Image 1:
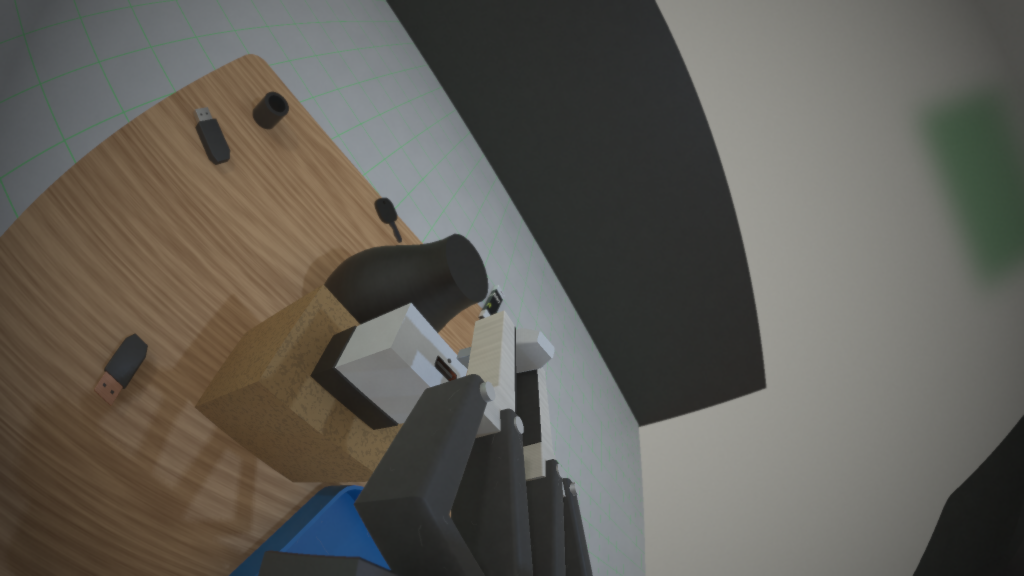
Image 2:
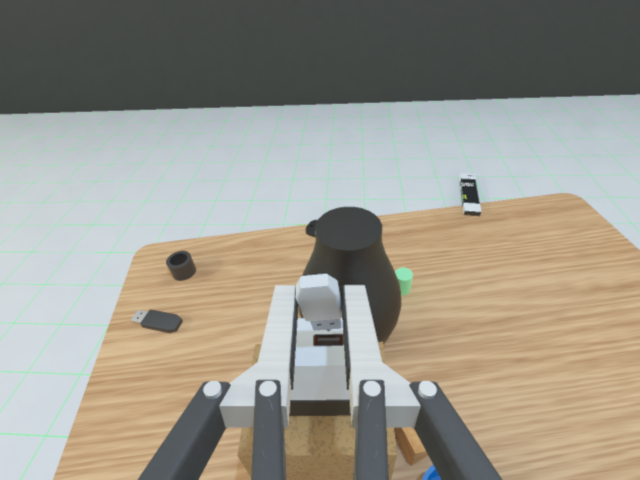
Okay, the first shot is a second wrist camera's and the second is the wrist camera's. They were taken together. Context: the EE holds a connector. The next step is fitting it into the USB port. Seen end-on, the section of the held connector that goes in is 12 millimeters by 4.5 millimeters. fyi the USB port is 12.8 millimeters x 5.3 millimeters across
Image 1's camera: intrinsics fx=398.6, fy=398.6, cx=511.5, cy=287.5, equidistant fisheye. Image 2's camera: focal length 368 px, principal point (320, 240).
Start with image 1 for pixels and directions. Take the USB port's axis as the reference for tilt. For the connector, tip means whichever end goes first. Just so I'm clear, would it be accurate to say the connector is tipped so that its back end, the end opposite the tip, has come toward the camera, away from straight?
Yes

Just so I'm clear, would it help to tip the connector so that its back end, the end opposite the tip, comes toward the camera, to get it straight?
No

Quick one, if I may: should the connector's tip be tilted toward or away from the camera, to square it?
Toward

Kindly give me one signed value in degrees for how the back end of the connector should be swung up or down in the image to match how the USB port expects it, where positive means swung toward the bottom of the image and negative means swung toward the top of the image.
-3°

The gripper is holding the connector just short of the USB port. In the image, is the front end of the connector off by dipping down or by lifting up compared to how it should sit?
up

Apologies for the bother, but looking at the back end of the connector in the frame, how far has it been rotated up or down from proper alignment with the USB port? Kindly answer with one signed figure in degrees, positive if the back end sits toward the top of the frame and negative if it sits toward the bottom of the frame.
-3°
